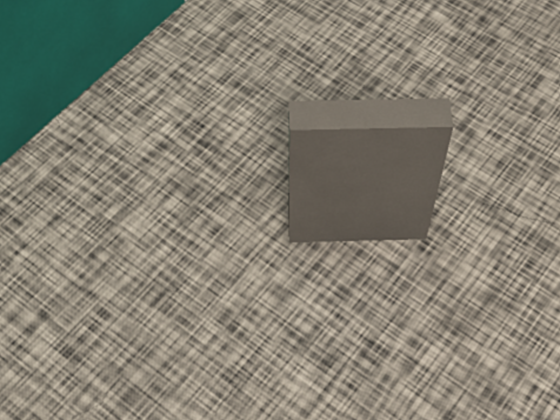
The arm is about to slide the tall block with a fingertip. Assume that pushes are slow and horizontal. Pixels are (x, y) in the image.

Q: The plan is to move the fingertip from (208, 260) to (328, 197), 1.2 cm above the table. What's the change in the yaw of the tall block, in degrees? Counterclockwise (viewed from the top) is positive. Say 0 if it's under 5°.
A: -18
